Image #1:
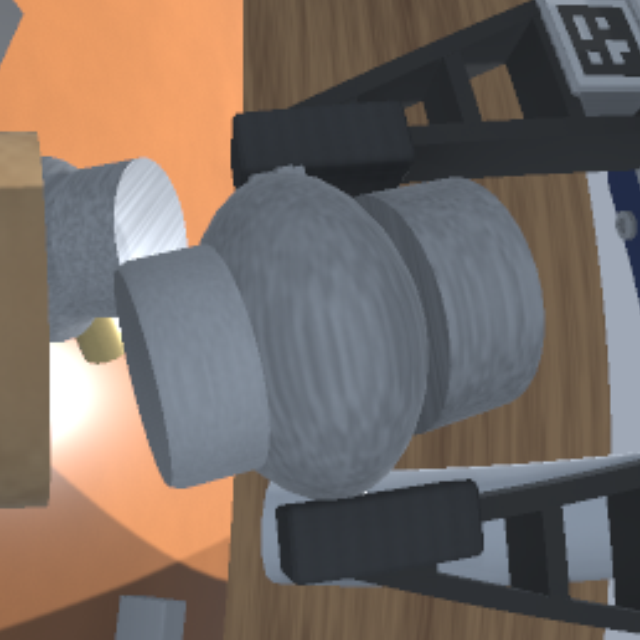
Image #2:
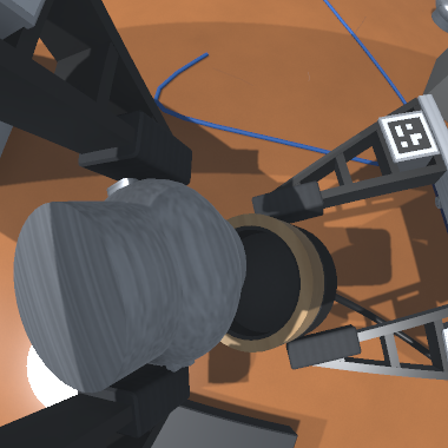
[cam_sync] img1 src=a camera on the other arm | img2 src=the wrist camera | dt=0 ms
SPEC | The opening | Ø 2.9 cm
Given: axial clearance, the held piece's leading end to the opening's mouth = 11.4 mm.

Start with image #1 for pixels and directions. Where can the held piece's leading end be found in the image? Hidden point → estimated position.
[140, 378]
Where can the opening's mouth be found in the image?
[36, 319]
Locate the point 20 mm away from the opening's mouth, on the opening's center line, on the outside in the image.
[227, 313]
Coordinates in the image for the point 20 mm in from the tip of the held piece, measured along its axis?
[308, 336]
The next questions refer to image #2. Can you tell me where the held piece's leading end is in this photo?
[201, 261]
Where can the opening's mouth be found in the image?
[246, 283]
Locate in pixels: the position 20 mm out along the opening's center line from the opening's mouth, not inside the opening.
[200, 284]
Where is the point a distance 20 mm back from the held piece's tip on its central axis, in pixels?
[150, 275]
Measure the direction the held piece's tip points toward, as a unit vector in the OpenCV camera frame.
[0.30, -0.16, 0.94]
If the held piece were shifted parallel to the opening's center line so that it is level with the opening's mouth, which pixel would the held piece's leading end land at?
[226, 263]
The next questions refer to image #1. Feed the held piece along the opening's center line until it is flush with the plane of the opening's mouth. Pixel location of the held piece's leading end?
[36, 382]
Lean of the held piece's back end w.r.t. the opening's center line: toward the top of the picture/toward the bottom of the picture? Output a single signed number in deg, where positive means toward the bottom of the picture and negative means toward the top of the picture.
-11.3
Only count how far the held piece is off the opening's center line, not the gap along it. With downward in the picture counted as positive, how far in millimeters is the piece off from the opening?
+6.6 mm
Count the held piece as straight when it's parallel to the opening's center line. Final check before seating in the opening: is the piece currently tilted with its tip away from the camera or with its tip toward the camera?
It is tilted with its tip 4.1° away from the camera.
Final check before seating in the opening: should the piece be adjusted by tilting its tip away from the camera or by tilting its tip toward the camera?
It should be adjusted by tilting its tip 4.1° toward the camera.
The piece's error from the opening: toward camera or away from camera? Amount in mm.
Away from camera, 5.2 mm.
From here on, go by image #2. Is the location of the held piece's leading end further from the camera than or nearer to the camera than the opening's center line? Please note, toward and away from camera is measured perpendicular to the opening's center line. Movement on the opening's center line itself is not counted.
Further
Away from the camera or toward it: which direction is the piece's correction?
Toward the camera.
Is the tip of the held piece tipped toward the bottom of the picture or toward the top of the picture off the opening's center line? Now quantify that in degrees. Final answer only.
Up, 10.1°
